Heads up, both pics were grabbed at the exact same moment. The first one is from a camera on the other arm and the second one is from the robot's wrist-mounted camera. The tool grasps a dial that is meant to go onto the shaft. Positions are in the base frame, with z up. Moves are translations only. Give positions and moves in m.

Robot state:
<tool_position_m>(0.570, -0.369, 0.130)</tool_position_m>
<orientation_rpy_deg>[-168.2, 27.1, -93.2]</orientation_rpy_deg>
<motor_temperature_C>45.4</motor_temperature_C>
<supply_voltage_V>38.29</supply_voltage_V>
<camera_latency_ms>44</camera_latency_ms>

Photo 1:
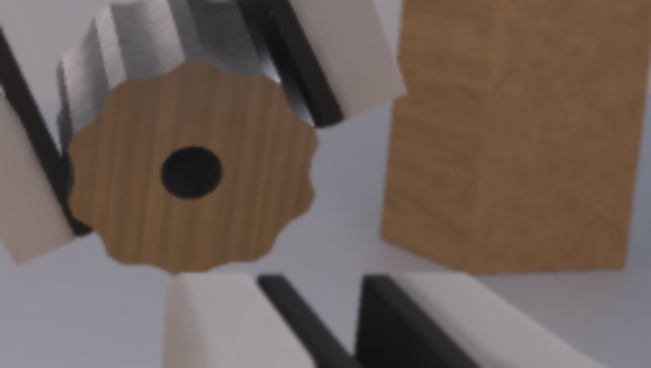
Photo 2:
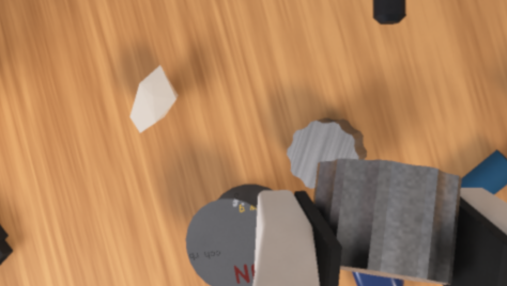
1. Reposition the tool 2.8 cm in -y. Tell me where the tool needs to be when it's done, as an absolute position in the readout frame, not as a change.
(0.570, -0.397, 0.130)
